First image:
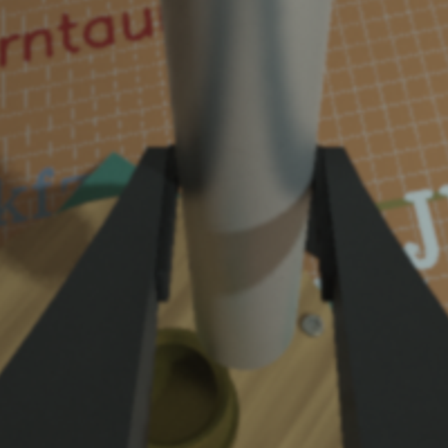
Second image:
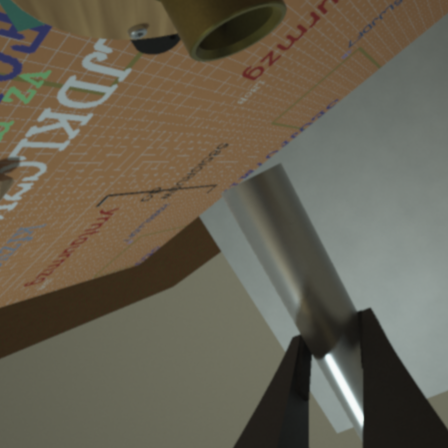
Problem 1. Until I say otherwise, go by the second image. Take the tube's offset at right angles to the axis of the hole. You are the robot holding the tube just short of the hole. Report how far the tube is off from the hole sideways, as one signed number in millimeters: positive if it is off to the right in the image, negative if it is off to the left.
-18.1 mm
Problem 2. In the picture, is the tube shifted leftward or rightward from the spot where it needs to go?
It's shifted leftward.
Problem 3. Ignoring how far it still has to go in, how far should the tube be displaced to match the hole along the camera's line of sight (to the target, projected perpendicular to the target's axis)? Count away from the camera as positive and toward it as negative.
-8.8 mm
